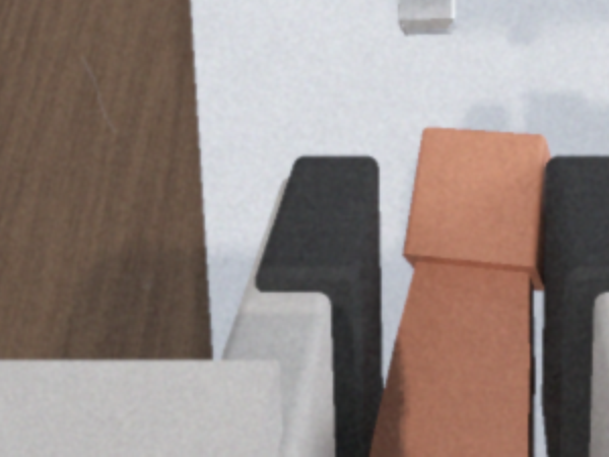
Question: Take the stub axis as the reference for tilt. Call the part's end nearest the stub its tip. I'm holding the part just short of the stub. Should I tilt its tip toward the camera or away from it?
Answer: Toward the camera.
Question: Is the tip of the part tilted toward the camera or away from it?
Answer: away
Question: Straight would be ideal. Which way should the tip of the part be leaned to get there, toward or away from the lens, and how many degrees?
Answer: Toward the lens, 4°
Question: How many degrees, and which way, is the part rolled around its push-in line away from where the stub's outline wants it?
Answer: 6° counterclockwise.
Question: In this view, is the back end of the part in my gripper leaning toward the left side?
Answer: Yes
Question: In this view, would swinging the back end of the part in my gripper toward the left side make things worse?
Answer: Yes
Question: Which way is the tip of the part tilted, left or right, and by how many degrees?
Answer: Right, 8 degrees
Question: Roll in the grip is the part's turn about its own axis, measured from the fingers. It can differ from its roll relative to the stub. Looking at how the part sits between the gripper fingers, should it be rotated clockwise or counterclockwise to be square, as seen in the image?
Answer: Clockwise
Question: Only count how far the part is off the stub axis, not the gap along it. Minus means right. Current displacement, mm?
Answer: -6 mm
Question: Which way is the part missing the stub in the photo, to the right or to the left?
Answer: It's missing it to the right.
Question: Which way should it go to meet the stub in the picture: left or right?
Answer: Left
